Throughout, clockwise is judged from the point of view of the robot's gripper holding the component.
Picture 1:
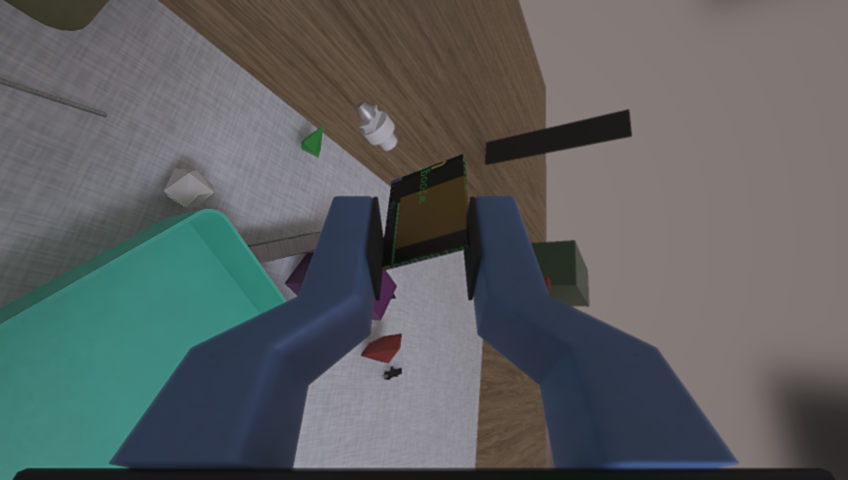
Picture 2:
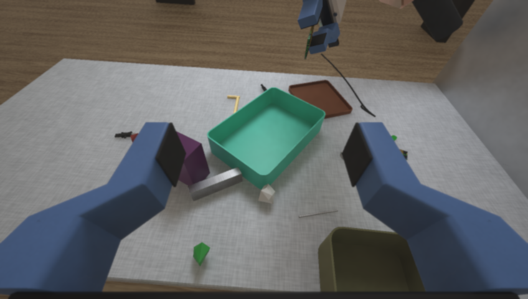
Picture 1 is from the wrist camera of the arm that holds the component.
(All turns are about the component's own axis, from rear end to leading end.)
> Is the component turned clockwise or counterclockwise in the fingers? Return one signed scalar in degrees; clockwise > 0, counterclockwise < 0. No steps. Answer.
-27.7
